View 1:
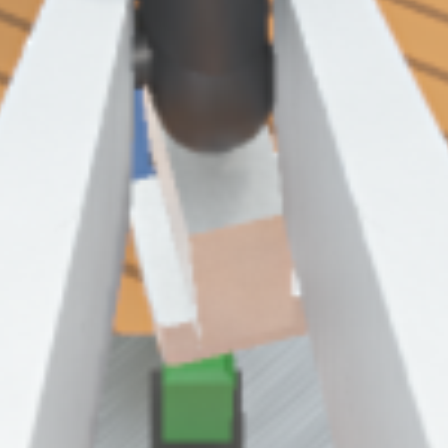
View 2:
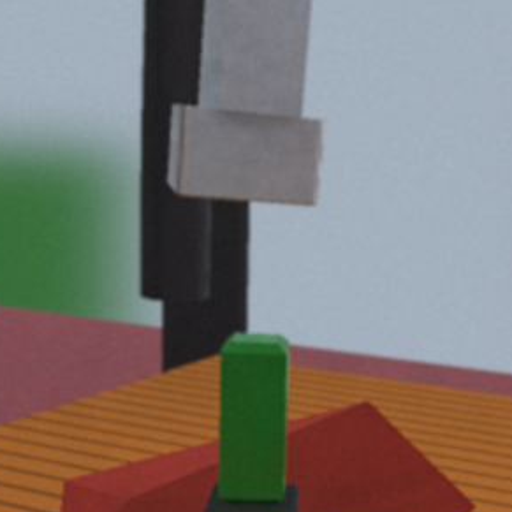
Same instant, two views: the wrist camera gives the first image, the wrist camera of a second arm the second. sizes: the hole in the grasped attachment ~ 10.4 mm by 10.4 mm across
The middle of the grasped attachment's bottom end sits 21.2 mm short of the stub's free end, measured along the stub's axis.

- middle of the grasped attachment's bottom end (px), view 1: (223, 279)
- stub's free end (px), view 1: (198, 345)
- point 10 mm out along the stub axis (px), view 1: (199, 315)
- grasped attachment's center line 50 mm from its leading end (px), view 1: (206, 66)
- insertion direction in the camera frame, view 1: [0.00, 0.57, 0.82]
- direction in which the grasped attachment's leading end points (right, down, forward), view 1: [0.06, 0.58, 0.81]
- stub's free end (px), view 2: (256, 337)
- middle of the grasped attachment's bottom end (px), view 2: (239, 194)
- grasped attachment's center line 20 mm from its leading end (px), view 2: (250, 53)
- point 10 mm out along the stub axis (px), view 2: (257, 271)
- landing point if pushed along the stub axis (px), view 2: (237, 337)
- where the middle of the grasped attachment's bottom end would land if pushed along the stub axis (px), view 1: (219, 345)
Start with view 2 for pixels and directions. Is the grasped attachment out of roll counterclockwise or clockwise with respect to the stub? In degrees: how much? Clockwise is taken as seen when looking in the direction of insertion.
counterclockwise, 12.9 degrees
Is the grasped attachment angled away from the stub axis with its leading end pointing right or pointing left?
left
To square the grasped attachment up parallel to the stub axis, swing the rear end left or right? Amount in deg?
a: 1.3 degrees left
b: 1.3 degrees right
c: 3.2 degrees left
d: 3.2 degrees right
c
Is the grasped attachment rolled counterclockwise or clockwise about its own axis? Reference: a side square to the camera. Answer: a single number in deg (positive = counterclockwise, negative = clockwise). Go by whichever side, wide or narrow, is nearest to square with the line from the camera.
8.1
